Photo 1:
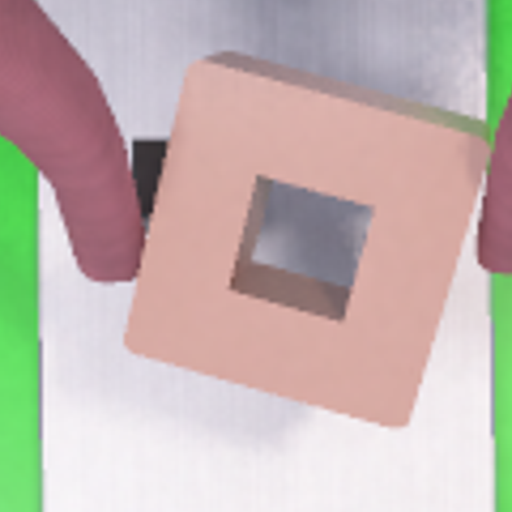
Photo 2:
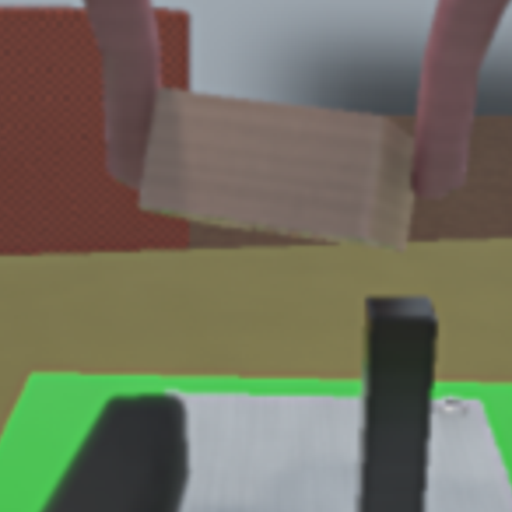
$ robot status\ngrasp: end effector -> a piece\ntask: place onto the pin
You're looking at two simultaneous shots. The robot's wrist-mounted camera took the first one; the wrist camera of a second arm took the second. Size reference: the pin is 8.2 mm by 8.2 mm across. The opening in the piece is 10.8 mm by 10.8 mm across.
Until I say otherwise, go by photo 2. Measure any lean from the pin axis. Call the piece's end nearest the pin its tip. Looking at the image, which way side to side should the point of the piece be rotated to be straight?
Right

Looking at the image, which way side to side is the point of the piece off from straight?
Left

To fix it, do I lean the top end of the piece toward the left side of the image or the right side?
Left side

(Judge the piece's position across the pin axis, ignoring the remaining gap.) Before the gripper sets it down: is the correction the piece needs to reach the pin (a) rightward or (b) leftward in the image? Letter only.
a

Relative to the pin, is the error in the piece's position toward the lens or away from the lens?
Away from the lens

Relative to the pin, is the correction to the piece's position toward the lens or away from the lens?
Toward the lens

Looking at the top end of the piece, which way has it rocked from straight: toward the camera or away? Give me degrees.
Away from the camera, 17°

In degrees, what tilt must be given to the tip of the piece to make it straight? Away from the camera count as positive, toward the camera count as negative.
+17°

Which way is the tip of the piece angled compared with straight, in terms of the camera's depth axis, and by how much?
Toward the camera, 17°
